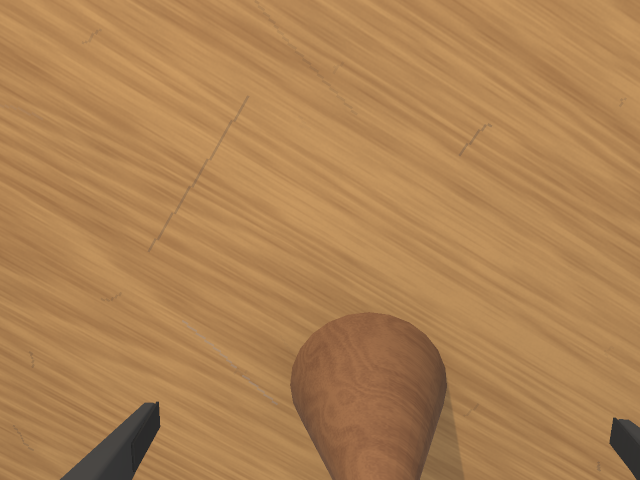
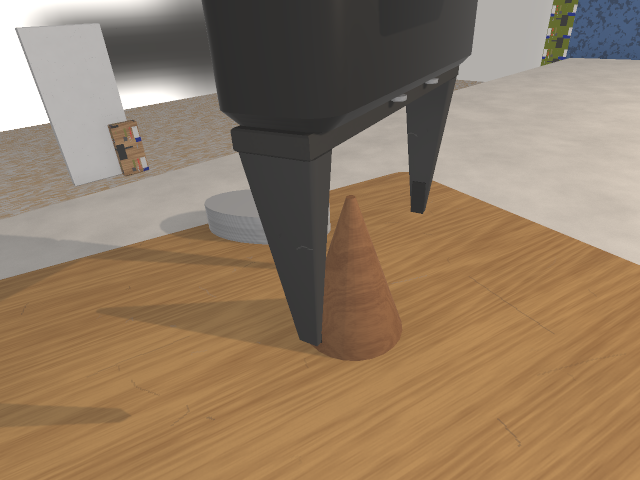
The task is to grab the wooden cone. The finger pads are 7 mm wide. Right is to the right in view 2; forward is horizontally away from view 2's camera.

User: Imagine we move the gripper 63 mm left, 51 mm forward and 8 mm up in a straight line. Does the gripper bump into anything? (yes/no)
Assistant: no
